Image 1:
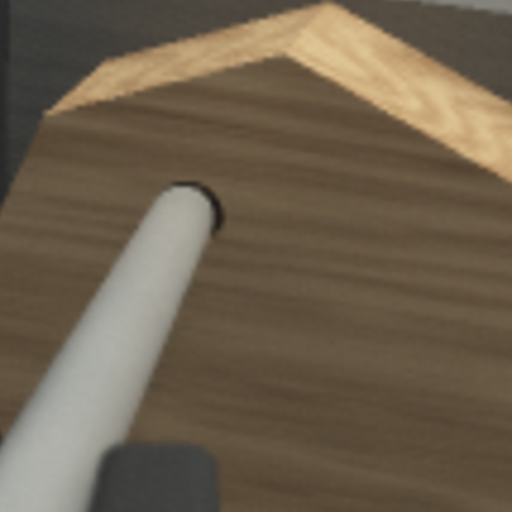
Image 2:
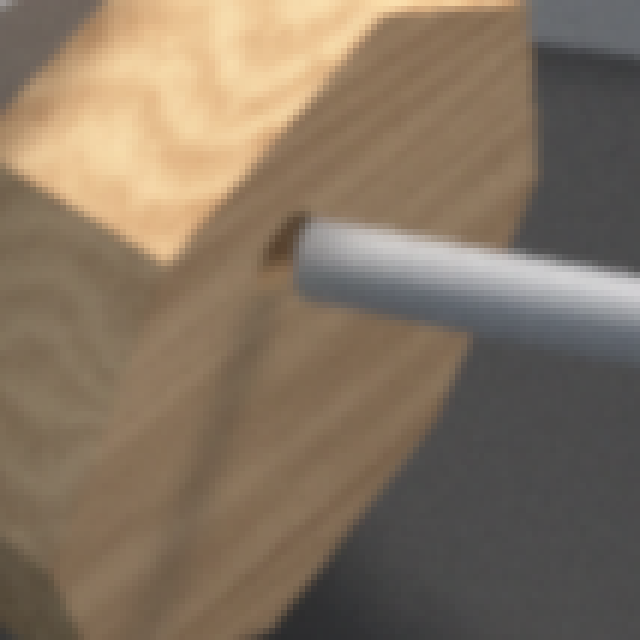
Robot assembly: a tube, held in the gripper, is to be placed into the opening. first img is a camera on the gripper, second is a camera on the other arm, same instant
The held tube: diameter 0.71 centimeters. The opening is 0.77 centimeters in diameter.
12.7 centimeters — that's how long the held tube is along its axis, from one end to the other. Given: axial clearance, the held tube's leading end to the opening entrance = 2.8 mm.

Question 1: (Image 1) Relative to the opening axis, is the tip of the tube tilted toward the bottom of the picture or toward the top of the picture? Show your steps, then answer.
Tip at (182, 217)
50 mm back along its center line: (135, 308)
If it were straight, that would be at (16, 418)
The difference has a component of 111.7 px toward the top of the picture
At about 10.11 px/mm, that's 111.7 / 10.11 = 11.0 mm
Its rear end leans asin(11.0 / 50) = 13° that way, so its tip points toward the bottom of the picture
=> Down

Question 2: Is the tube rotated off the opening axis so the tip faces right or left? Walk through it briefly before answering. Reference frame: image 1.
Tip at (182, 217)
50 mm back along its center line: (135, 308)
If it were straight, that would be at (16, 418)
The difference has a component of 114.5 px right
At about 10.67 px/mm, that's 114.5 / 10.67 = 10.7 mm
Its rear end leans asin(10.7 / 50) = 12° that way, so its tip points left
=> Left
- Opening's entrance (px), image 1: (189, 214)
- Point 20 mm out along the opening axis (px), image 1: (133, 283)
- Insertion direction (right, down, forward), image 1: [0.25, -0.37, 0.89]
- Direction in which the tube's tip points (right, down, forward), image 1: [0.03, -0.17, 0.98]
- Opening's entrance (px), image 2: (284, 252)
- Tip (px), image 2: (311, 260)
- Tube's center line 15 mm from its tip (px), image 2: (471, 291)
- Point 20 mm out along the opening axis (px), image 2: (471, 362)
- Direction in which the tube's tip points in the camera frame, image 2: [-0.86, -0.16, 0.48]
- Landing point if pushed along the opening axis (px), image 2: (285, 245)
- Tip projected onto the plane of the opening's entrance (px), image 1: (189, 208)

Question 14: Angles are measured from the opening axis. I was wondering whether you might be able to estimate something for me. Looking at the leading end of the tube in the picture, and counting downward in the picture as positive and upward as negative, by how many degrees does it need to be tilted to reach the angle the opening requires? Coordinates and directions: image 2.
-18°

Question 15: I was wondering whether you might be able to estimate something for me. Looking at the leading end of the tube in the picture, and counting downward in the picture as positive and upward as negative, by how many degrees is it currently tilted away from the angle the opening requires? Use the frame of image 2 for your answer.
+18°
